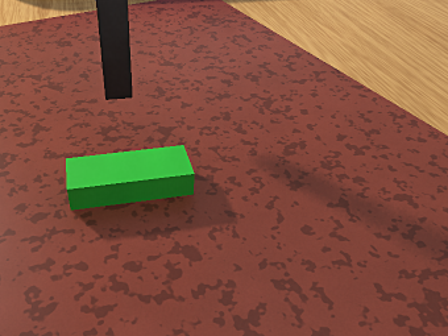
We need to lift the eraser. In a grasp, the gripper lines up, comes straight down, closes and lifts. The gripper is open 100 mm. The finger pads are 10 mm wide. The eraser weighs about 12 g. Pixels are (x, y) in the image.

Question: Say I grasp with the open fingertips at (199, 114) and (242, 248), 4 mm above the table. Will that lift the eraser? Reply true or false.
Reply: false
